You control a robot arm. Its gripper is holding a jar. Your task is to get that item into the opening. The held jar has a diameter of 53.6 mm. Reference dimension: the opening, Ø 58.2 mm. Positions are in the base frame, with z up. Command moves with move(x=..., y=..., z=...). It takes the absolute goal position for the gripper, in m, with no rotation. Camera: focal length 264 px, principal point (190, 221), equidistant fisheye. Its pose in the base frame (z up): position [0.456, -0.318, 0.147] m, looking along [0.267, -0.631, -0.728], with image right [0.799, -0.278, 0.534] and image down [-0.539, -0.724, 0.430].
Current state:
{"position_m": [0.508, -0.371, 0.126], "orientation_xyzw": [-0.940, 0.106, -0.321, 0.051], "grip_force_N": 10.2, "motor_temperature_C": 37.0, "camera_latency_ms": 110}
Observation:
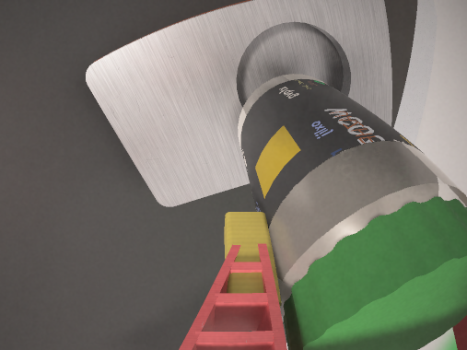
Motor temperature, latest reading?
37.0 C
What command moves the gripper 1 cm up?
move(x=0.508, y=-0.371, z=0.136)
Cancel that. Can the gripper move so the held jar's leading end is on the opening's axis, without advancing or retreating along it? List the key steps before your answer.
Now at [0.508, -0.371, 0.126]
Move by [0.005, 0.020, 0.005]
x: 0.508 + 0.005 = 0.513
y: -0.371 + 0.020 = -0.351
z: 0.126 + 0.005 = 0.131
Answer: move(x=0.513, y=-0.351, z=0.131)
